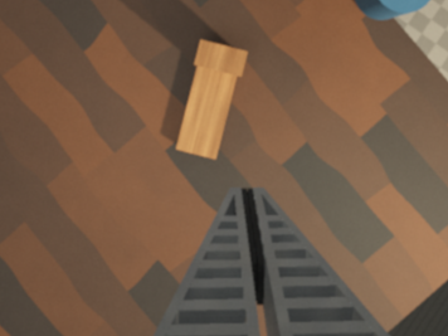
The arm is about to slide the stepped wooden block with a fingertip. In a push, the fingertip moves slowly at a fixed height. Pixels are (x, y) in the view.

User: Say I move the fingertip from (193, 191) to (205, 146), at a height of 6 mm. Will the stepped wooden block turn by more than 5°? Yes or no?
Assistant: No
